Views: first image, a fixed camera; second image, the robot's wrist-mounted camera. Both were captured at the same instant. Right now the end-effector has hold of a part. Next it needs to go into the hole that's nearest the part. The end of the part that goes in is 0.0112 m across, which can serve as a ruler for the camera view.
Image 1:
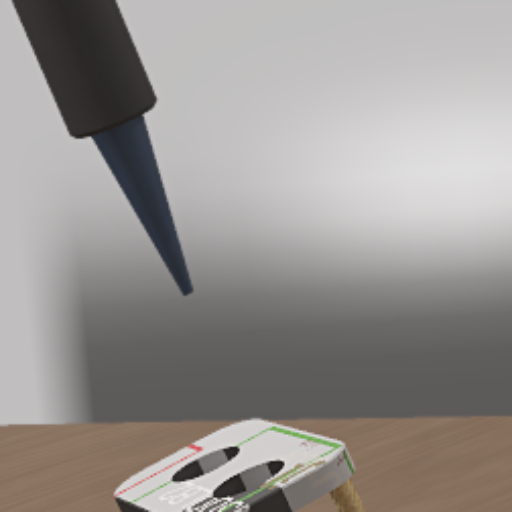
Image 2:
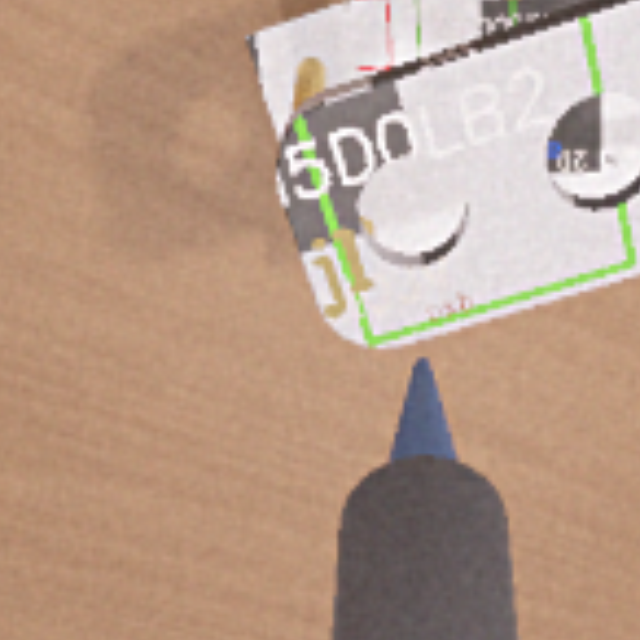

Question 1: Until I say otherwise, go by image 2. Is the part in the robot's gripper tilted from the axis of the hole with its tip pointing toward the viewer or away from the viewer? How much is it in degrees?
toward, 1 degree

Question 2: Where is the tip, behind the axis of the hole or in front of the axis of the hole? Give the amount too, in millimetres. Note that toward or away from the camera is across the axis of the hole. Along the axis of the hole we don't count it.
behind, 4.6 mm
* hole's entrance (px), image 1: (248, 479)
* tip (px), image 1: (188, 293)
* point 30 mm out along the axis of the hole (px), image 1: (187, 346)
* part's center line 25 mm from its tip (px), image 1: (139, 177)
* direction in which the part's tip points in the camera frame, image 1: [0.36, 0.88, 0.29]
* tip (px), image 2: (422, 365)
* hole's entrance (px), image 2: (412, 213)
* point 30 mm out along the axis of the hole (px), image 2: (418, 299)
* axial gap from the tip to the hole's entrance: 39.6 mm
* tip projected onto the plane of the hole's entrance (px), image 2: (413, 244)
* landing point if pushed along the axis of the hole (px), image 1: (268, 469)

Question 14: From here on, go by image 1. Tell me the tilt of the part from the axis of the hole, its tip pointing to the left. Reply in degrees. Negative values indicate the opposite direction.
+1
